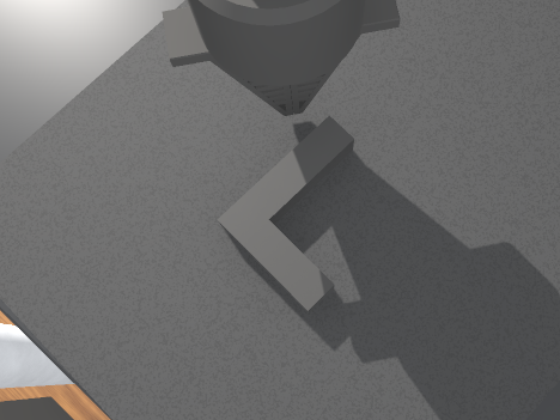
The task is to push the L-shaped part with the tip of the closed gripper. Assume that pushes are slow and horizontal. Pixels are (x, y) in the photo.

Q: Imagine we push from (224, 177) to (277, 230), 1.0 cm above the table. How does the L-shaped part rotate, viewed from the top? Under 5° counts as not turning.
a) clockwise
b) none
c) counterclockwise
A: c
